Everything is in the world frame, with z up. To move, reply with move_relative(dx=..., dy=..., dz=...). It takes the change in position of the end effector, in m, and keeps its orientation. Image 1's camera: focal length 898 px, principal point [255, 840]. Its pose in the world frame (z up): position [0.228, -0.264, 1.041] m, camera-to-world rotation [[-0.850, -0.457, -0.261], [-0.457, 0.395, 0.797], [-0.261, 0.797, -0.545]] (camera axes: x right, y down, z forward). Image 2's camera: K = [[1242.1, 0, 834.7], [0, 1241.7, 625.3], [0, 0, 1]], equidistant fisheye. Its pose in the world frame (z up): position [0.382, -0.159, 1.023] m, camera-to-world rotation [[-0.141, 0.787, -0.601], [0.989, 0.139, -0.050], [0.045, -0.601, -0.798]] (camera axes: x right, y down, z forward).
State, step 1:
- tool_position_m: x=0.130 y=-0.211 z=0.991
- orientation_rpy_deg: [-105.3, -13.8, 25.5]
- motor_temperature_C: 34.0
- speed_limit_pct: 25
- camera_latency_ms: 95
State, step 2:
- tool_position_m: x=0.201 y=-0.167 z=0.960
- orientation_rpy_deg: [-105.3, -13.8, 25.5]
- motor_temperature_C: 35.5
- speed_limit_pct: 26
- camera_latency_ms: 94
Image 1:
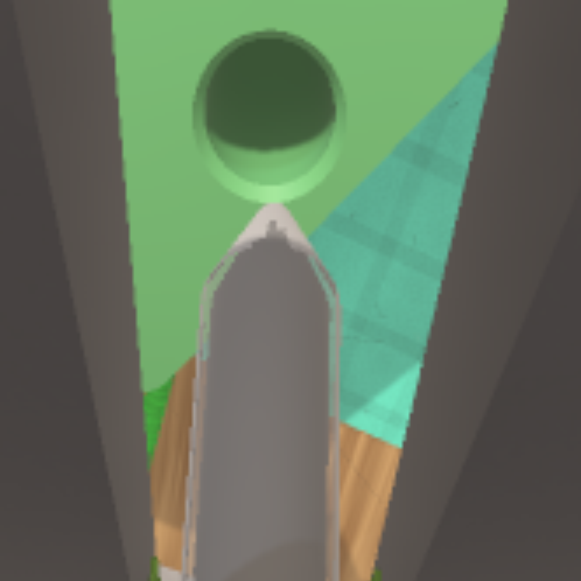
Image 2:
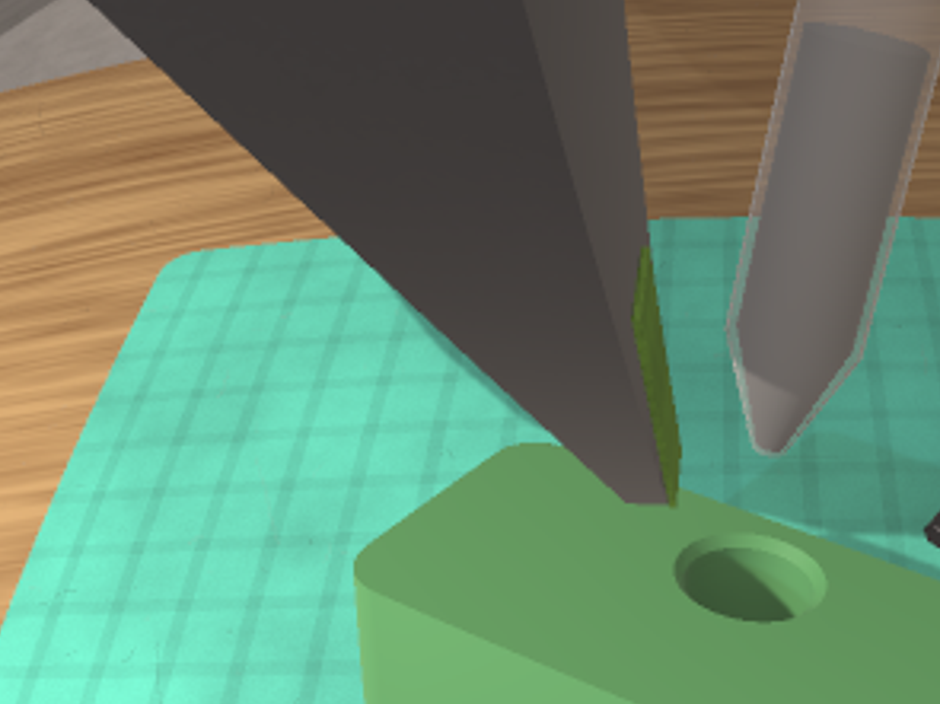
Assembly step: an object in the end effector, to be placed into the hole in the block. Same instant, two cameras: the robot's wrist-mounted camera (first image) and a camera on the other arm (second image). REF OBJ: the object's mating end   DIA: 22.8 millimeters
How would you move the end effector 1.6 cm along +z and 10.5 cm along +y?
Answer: move_relative(dx=0.000, dy=0.105, dz=0.016)
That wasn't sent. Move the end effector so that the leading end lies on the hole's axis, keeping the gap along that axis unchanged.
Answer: move_relative(dx=0.001, dy=0.000, dz=0.000)
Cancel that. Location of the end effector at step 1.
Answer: x=0.130 y=-0.211 z=0.991
